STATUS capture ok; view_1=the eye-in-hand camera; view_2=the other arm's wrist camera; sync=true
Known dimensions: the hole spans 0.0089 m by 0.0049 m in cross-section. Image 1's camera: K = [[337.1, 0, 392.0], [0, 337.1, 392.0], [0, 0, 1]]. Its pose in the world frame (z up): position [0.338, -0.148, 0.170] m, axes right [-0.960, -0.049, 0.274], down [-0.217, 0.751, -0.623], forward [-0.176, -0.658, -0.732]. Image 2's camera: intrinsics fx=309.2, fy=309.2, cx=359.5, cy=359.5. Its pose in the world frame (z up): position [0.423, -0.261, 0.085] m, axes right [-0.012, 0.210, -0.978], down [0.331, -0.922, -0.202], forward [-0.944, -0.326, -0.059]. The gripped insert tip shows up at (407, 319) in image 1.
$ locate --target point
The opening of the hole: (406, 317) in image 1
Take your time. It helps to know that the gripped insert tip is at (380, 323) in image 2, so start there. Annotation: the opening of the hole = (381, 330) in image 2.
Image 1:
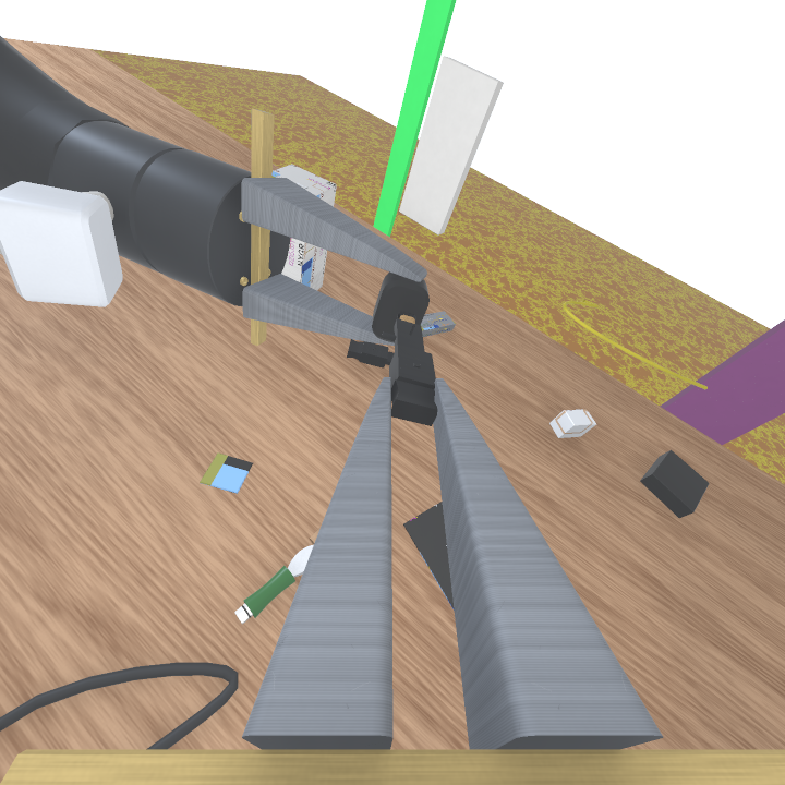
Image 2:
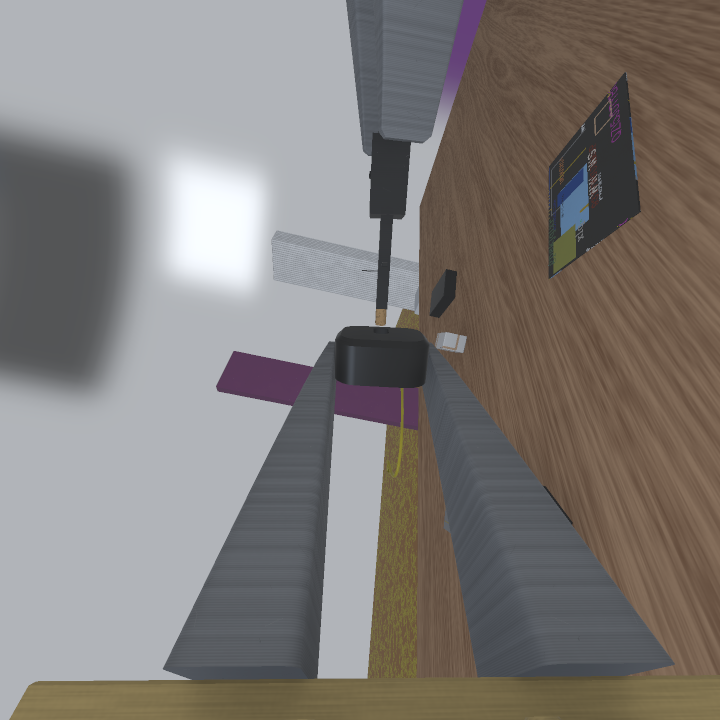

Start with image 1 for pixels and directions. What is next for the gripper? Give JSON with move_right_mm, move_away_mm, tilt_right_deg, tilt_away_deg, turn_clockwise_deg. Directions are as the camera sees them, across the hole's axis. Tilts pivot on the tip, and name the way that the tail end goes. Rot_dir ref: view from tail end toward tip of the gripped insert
{"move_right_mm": -0.3, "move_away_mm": 0.3, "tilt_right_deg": 0, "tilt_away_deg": 0, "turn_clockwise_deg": 0}
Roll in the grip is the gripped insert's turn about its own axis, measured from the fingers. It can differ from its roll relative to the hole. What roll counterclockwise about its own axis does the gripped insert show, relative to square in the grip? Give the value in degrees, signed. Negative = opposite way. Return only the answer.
-16
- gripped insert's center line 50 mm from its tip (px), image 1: (411, 380)
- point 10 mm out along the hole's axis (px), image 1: (407, 327)
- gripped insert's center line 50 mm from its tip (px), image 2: (389, 168)
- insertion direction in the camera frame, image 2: [-0.04, 0.94, 0.33]
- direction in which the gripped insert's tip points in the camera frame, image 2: [-0.03, 0.94, 0.33]
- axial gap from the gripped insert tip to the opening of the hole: 3 mm
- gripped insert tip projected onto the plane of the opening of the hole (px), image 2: (379, 330)
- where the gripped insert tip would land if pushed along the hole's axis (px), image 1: (407, 316)
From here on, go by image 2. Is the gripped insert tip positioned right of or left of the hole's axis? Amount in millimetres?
0 mm
